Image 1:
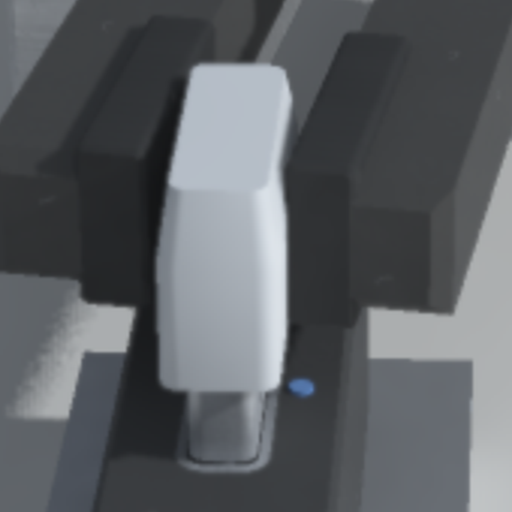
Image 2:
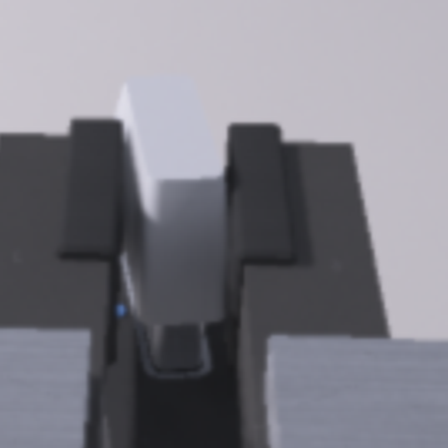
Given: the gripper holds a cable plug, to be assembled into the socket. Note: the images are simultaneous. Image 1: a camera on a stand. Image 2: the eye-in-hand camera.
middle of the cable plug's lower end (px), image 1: (233, 386)
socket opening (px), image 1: (233, 388)
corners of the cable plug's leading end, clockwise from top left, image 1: (213, 315), (275, 317), (255, 464), (188, 462)
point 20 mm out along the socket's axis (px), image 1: (229, 182)
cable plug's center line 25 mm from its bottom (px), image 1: (228, 127)
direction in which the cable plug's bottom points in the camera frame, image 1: [-0.02, 0.89, 0.46]
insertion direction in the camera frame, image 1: [-0.02, 0.89, 0.46]
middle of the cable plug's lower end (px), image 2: (164, 307)
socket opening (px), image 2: (164, 308)
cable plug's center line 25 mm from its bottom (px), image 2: (171, 125)
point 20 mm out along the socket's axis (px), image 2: (170, 166)
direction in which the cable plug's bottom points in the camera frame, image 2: [-0.04, 0.79, 0.61]
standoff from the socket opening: 0.2 mm
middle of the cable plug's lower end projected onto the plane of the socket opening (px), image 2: (164, 308)
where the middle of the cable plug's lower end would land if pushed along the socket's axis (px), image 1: (233, 388)

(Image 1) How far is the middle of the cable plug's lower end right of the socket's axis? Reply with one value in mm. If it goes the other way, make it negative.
0.0

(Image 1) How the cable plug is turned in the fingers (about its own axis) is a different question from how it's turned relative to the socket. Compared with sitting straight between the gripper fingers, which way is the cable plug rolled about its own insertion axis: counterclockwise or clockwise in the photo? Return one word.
counterclockwise

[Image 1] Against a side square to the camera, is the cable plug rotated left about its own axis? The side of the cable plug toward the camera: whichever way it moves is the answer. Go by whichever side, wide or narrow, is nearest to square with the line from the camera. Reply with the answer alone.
yes

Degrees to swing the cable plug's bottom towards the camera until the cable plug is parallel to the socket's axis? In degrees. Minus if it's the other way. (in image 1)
0
